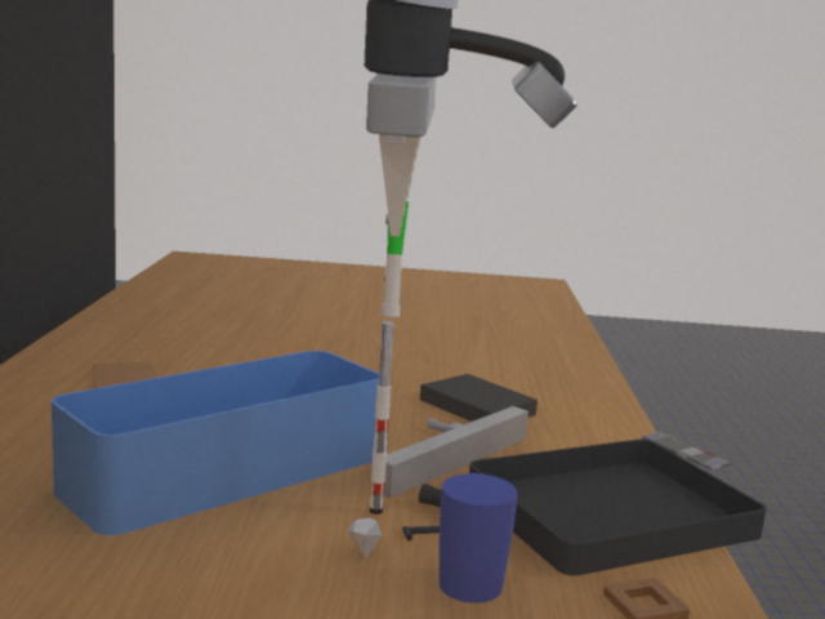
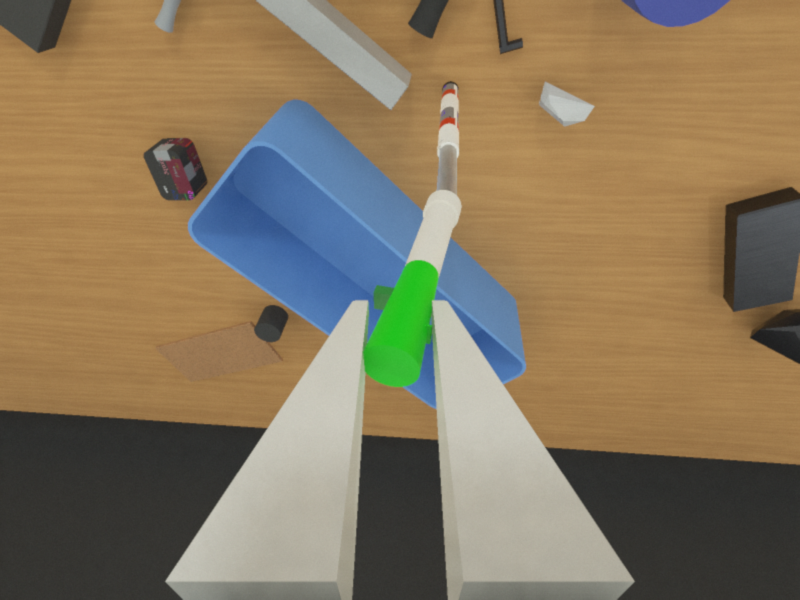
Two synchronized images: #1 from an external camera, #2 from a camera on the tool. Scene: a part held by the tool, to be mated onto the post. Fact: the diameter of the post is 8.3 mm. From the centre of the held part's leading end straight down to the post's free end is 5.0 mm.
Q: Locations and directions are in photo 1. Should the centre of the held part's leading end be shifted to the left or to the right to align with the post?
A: Left
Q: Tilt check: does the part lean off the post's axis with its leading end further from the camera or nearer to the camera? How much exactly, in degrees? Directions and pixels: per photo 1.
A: Nearer, 8°
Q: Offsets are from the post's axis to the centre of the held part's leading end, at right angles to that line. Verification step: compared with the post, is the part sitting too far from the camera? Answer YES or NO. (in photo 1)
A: YES
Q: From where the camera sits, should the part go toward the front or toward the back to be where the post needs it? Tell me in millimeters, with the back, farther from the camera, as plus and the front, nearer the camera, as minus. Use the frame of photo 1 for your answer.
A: -0.8 mm
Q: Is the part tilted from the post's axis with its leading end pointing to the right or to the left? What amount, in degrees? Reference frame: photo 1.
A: 0°
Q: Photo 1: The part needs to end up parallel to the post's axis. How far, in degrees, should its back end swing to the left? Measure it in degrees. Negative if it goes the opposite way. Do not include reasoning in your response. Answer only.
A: 0
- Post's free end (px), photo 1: (388, 322)
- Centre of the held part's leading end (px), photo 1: (390, 316)
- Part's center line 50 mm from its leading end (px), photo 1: (395, 246)
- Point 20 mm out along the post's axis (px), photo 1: (389, 295)
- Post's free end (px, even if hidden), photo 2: (446, 201)
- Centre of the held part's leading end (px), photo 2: (444, 205)
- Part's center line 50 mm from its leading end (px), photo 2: (417, 285)
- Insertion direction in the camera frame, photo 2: [0.10, -0.65, 0.75]
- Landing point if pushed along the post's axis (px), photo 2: (444, 199)
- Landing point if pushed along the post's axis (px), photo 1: (389, 322)
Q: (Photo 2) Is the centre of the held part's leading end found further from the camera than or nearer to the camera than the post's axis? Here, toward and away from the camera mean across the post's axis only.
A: Nearer
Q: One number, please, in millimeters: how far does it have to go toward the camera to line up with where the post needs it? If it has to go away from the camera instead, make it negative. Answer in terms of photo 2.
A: -1.1 mm
